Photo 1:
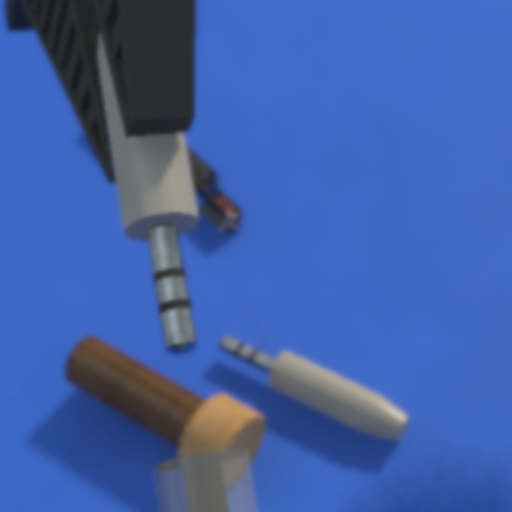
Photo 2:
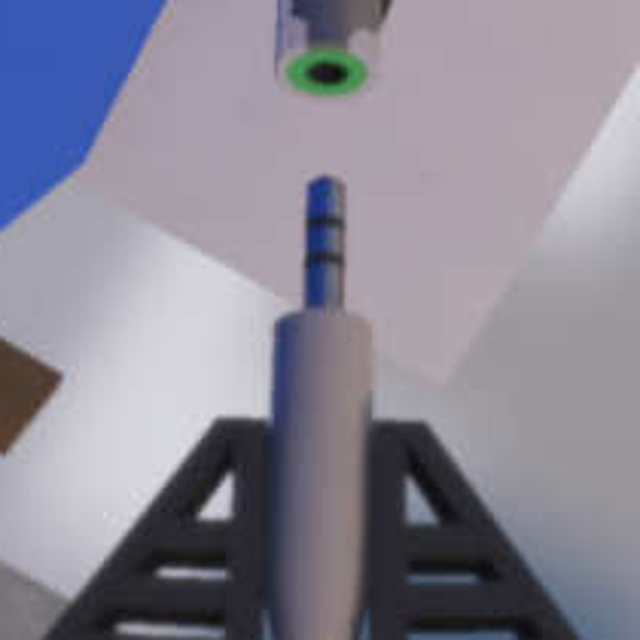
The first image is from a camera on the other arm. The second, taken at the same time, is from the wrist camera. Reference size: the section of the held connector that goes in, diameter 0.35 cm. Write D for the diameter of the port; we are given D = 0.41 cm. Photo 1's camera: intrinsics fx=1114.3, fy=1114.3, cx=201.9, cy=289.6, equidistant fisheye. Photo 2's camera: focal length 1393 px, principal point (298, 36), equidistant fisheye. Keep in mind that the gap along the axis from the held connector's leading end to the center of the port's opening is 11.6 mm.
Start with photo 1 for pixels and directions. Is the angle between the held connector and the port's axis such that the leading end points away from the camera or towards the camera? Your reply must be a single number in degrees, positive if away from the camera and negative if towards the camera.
0
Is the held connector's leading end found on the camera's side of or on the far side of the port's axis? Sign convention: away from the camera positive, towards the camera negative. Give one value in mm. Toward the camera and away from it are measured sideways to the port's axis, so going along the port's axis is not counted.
-0.1
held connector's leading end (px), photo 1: (182, 351)
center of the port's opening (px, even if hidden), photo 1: (200, 460)
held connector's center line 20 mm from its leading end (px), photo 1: (153, 176)
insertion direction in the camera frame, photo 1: [0.16, 0.94, -0.29]
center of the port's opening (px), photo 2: (327, 73)
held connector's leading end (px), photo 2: (326, 182)
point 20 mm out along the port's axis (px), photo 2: (323, 268)
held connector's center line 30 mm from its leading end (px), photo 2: (318, 514)
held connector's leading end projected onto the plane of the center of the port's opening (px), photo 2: (328, 73)
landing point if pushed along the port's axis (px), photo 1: (200, 460)
